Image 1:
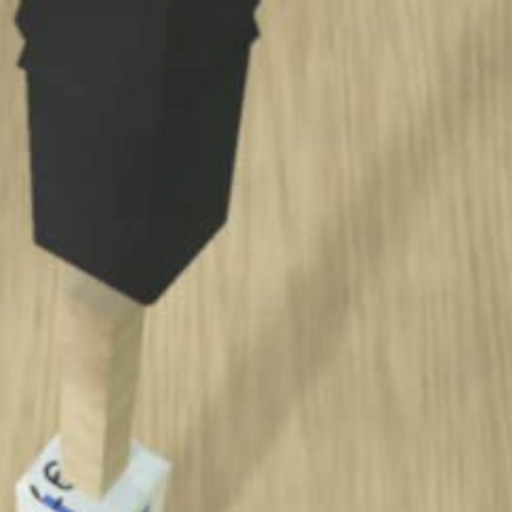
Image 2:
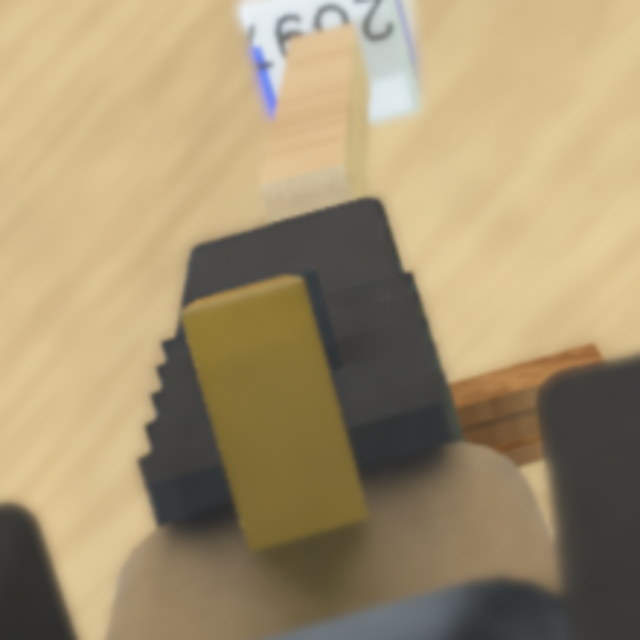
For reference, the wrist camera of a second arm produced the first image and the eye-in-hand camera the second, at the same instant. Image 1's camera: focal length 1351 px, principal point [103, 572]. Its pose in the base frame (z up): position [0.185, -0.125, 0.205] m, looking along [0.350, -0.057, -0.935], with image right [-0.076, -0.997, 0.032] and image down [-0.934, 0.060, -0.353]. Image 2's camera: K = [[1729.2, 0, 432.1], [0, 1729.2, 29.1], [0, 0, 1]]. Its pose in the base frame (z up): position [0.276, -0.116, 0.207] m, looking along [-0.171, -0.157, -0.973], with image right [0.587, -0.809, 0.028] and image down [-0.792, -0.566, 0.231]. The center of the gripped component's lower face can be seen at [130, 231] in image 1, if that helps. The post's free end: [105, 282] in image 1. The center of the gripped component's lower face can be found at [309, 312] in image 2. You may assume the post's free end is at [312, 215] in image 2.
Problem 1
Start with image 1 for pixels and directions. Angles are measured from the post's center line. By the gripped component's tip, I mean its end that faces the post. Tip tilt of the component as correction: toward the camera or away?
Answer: As correction, the tip should be tilted 7° away from the camera.
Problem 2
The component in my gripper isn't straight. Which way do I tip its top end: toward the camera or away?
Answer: Toward the camera.
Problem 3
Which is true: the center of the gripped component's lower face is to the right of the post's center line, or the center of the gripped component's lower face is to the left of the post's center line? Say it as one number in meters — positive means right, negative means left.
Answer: 0.0017
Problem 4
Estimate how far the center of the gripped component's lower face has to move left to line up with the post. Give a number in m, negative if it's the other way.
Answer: 0.0017
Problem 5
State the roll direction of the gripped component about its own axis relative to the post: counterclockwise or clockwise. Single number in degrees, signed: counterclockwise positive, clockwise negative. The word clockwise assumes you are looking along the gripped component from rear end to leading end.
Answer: 0
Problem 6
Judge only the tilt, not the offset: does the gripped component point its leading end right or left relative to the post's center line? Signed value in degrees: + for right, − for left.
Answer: 1
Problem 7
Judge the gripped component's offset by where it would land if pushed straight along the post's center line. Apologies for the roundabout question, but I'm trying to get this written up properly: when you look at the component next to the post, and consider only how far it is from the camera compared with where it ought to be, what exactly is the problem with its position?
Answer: It's too close to the camera
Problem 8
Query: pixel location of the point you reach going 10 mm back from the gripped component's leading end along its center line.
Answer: [135, 130]
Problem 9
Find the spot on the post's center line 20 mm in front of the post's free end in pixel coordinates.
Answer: [115, 118]
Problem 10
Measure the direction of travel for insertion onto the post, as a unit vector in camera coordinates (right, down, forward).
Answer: [-0.03, 0.35, 0.93]
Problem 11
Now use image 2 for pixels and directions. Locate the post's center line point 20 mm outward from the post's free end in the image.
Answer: [295, 355]
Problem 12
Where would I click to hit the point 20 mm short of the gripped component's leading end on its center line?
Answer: [321, 447]
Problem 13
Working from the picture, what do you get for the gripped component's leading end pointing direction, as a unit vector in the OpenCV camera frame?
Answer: [-0.09, -0.13, 0.99]
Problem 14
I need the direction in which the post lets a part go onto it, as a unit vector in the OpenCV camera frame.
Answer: [-0.03, -0.23, 0.97]
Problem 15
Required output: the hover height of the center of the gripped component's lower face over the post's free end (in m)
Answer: 0.0093
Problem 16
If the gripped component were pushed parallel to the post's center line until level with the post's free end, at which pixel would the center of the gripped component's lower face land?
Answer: [316, 251]
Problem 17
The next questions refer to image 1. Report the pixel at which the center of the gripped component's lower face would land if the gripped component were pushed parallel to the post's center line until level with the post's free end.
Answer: [124, 299]
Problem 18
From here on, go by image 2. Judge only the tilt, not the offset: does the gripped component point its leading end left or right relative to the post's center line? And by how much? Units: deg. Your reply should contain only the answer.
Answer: 3° left
